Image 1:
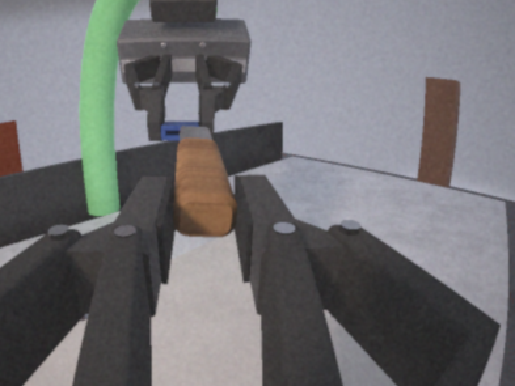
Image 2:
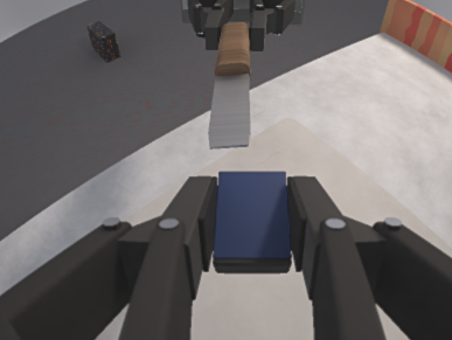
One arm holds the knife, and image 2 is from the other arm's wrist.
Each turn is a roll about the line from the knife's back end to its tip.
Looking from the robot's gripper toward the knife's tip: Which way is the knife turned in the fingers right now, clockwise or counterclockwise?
clockwise
